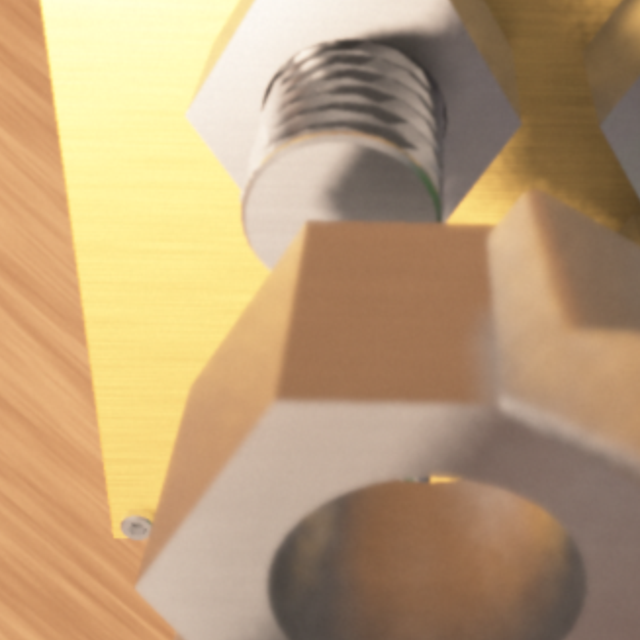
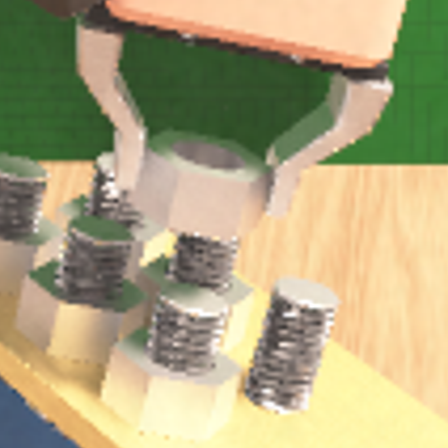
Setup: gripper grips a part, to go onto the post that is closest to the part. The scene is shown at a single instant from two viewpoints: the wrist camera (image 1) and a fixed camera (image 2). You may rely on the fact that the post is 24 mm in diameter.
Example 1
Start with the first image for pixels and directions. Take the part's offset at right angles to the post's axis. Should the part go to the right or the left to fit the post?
It should go to the left.
